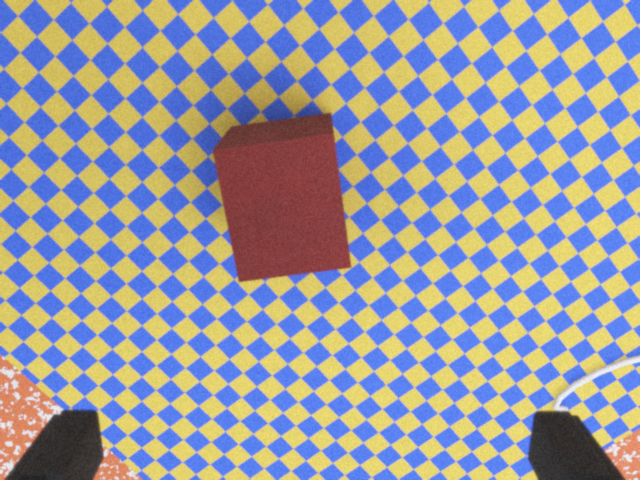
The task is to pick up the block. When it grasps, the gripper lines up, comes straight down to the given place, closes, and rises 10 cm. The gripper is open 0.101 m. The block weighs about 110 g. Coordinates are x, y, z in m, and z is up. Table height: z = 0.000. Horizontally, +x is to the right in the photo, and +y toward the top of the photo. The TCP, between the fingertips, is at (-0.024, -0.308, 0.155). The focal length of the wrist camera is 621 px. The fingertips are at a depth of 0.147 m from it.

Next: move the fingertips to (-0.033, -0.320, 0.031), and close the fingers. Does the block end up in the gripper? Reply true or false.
false
